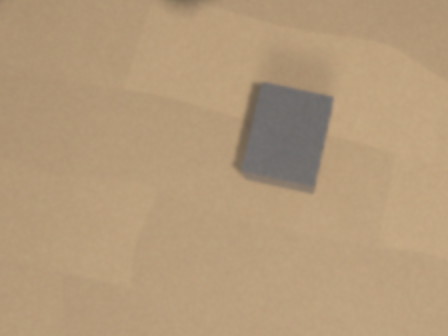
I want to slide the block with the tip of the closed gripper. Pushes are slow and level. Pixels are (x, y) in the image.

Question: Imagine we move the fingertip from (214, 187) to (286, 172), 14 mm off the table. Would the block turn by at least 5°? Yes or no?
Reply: Yes
